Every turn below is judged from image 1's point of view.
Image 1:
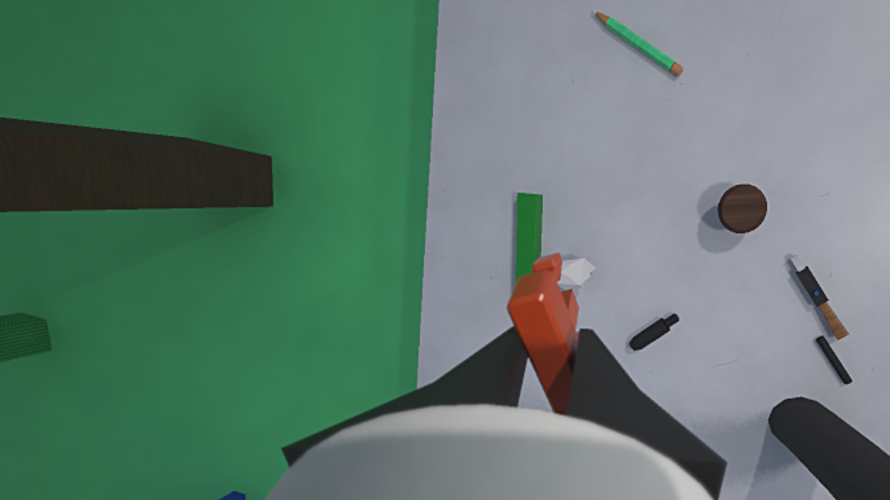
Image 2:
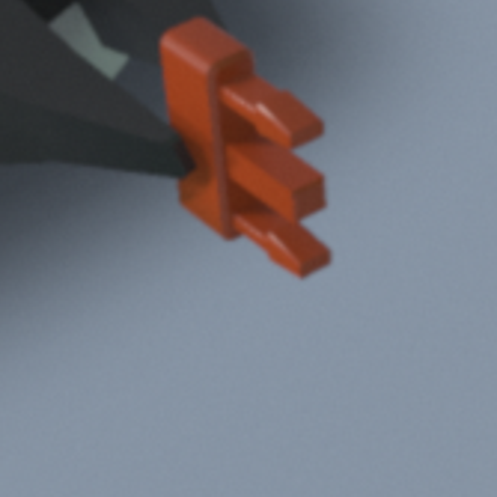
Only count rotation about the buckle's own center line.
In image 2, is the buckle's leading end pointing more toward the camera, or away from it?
toward
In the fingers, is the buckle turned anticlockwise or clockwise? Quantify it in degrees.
anticlockwise, 19°
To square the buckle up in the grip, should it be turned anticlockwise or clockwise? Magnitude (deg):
clockwise, 19°
